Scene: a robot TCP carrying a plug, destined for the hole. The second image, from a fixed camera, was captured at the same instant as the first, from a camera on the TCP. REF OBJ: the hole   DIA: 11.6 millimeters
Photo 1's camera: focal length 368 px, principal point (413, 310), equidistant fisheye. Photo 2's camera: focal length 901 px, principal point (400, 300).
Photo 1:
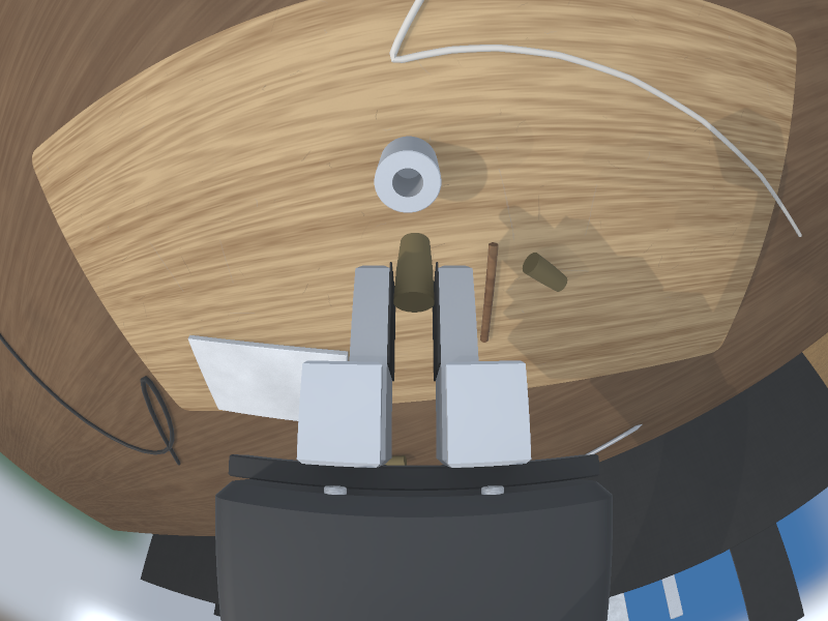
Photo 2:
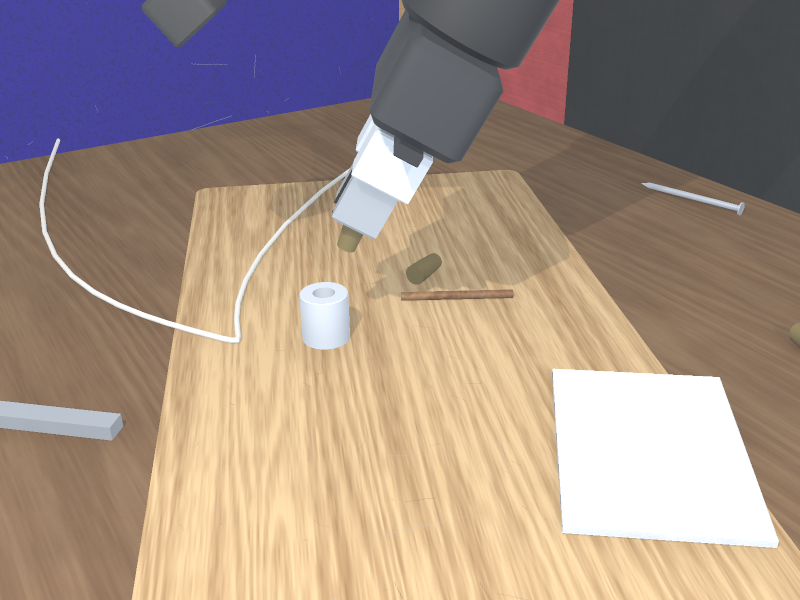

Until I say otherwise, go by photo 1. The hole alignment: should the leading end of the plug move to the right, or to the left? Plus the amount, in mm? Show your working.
Tip at (415, 242), hole at (407, 182)
Gap along the axis ≈ 24.3 mm
Pushed straight in, it lands at (415, 212)
Its miss has a component of 7.8 px to the right
Scale that way ≈ 2.66 px/mm
Offset = 7.8 / 2.66 = 2.9 mm
So: left, 2.9 mm
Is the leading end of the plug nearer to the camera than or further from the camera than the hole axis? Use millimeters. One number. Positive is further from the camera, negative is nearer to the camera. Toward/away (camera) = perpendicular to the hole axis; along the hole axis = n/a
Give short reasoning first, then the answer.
Photo 1: tip at (415, 242), hole at (407, 182)
Photo 2: tip at (346, 247), hole at (323, 292)
Let g be the gap along the axis, d the offset away from photo 1's camera, and s the offset to the right in photo 1
s ≈ 2.9 mm
In photo 1 it looks 19.3 mm out along the axis: 0.32 g + 0.95 d - 0.03 s = 19.3
In photo 2 it looks 22.1 mm out along the axis: 0.89 g - 0.06 d + 0.46 s = 22.1
Solving: g = 24.2 mm, d = 12.3 mm
So: 12.3
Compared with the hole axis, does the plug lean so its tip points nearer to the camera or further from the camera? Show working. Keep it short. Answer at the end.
If it were straight, the plug would be seen about 28° from end-on
It's seen about 51° from end-on
Its back end leans 51 - 28 = 23° further from the camera, so its tip points nearer to the camera
So: nearer
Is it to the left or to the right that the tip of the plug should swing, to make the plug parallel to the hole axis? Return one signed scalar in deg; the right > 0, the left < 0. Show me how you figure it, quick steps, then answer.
Tip at (415, 242)
20 mm back along its center line: (414, 294)
If it were straight, that would be at (415, 275)
The difference has a component of 0.8 px to the left
At about 3.46 px/mm, that's 0.8 / 3.46 = 0.2 mm
Its back end leans asin(0.2 / 20) = 1° that way, so its tip points to the right
So: -1
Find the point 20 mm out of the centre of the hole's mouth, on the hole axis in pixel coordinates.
(406, 202)
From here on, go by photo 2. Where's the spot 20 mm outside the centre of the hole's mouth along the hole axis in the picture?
(321, 257)
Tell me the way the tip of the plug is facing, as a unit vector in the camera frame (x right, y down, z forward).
[-0.37, 0.81, 0.46]
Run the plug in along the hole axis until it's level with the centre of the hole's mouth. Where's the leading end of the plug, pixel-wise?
(347, 290)
